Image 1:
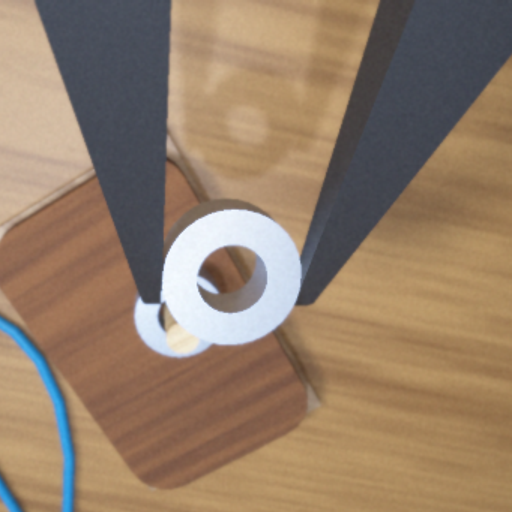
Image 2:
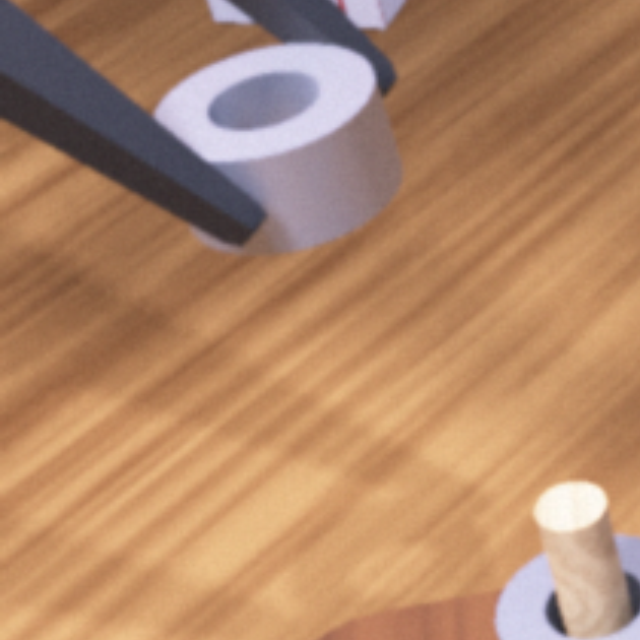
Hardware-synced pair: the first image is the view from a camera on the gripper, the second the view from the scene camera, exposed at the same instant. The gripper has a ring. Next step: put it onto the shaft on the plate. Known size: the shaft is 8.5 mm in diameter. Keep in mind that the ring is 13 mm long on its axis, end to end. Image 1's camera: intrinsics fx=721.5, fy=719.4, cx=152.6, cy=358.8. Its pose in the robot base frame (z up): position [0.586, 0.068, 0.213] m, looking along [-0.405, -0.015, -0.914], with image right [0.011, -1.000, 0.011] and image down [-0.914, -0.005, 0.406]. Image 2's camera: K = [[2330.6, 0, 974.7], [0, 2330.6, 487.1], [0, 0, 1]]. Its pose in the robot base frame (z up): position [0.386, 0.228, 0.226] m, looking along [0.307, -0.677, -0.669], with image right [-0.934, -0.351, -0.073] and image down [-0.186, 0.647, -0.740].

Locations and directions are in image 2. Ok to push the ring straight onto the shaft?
No. Swing the ring's rear end 2 degrees closer to the camera, pivoting on its leading end. Move the ring 20 mm right and 24 mm closer to the camera. Then push it straight on.

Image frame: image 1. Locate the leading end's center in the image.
x=223, y=262

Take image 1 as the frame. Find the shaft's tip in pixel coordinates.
x=182, y=338

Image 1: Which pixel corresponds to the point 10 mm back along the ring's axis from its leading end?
x=230, y=275

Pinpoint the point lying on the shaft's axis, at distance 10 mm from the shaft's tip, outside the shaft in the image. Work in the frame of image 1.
x=184, y=353

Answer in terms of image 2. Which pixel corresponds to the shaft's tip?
x=570, y=506

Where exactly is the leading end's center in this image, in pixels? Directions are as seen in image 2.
x=296, y=195

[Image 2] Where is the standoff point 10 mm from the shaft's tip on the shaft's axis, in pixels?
x=554, y=443

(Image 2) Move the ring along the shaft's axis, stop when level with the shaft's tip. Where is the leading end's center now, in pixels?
x=373, y=432

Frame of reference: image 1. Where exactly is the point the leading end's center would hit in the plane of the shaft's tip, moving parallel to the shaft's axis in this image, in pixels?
x=208, y=220
